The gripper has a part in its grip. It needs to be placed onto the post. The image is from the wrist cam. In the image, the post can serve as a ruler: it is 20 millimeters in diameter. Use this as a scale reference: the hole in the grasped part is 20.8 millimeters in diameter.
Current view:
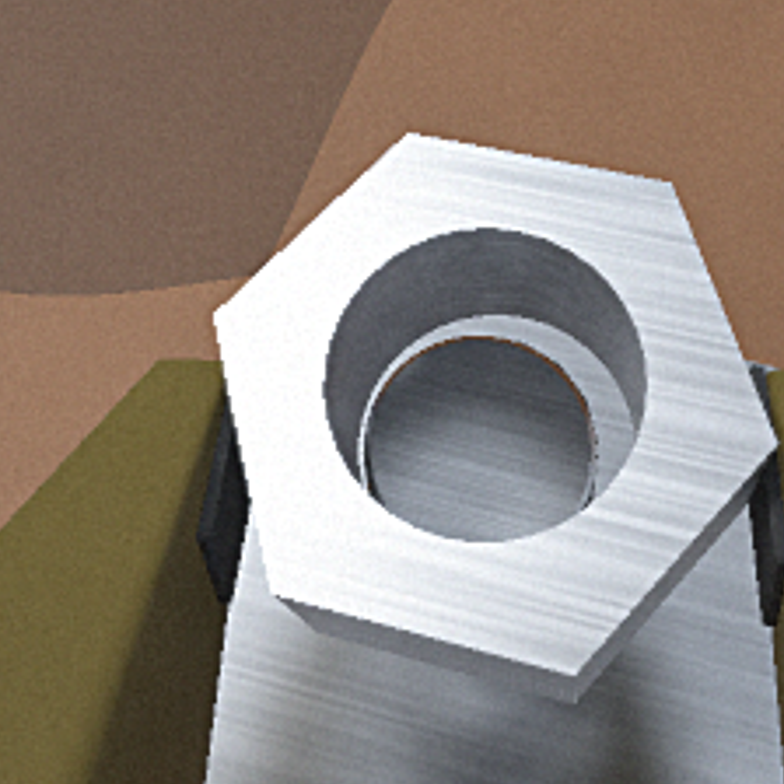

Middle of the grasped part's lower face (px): (495, 446)
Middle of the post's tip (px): (479, 445)
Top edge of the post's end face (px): (476, 339)
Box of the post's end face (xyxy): [370, 340, 590, 559]
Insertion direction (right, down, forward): [0.03, 0.46, 0.89]
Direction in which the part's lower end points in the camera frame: [0.11, 0.47, 0.87]
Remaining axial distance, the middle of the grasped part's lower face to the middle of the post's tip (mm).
Hard to tell from nearly end-on: roughly 5 to 18 mm. A side view would settle it.
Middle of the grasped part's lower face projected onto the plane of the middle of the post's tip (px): (492, 474)
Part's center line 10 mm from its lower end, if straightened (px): (500, 410)
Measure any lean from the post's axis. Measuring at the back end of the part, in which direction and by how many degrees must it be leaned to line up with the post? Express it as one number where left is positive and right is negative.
-5°
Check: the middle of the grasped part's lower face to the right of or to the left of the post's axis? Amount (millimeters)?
1 mm right
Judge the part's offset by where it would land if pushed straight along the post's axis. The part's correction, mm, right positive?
-1 mm
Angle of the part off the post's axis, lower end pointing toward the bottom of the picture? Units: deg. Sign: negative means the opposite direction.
+1
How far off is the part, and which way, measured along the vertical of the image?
2 mm toward the bottom
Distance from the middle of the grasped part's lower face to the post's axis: 3 mm
